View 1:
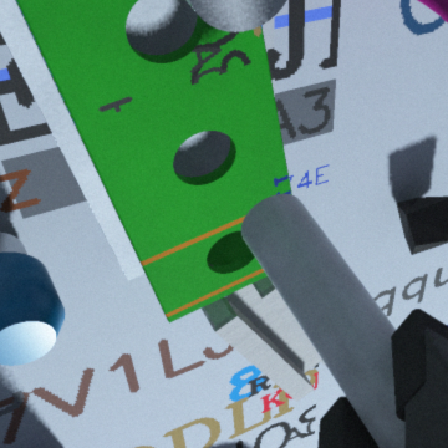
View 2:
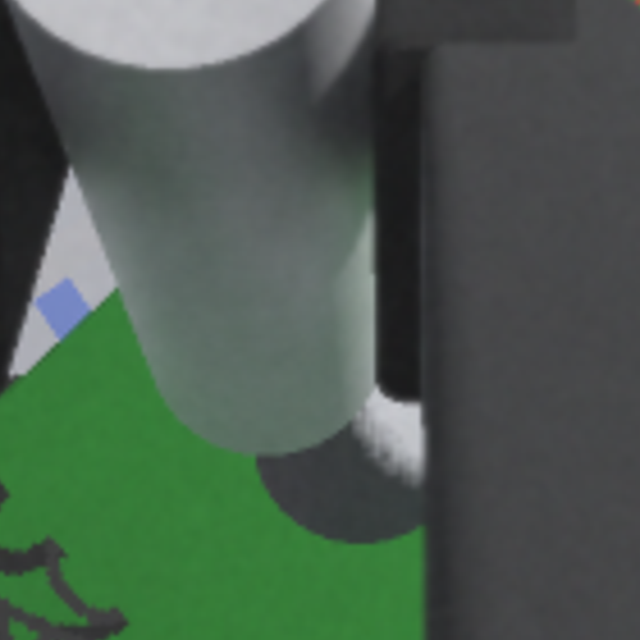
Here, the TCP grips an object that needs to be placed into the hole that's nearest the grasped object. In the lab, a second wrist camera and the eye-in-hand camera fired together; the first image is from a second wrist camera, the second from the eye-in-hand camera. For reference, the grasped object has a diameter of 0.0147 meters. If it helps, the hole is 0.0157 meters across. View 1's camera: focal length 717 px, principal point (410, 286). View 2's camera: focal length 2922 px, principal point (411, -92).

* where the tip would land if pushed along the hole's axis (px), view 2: (292, 429)

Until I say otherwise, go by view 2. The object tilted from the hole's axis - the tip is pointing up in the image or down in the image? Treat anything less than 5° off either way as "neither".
neither
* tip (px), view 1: (273, 220)
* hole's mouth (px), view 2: (361, 432)
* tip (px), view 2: (267, 335)

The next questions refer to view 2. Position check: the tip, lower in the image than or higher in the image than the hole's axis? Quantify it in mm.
0.2 mm higher
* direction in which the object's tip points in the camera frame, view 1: [-0.54, -0.68, 0.49]
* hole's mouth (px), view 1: (205, 158)
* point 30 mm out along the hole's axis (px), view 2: (347, 336)
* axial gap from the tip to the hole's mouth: 29.5 mm
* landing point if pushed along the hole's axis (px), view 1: (216, 142)
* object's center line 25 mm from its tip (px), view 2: (245, 230)
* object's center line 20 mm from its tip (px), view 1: (317, 284)
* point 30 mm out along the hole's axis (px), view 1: (261, 239)
